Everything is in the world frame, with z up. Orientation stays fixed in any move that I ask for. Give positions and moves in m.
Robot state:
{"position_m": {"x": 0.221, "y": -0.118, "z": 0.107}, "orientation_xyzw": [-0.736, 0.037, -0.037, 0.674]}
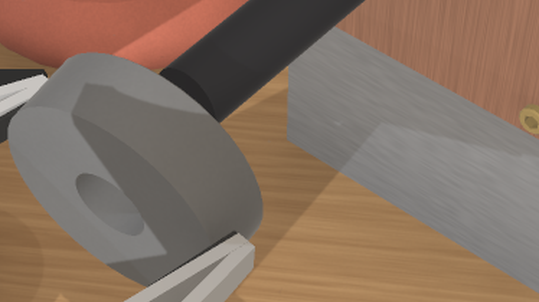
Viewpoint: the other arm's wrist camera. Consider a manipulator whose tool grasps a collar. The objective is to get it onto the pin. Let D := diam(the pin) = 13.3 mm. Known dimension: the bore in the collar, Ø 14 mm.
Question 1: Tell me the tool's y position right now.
-0.118

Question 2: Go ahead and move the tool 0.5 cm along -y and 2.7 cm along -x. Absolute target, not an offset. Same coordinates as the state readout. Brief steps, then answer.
Now at {"x": 0.221, "y": -0.118, "z": 0.107}
Move by {"x": -0.027, "y": -0.005, "z": 0.000}
x: 0.221 - 0.027 = 0.194
y: -0.118 - 0.005 = -0.123
z: 0.107 + 0.000 = 0.107
So: {"x": 0.194, "y": -0.123, "z": 0.107}
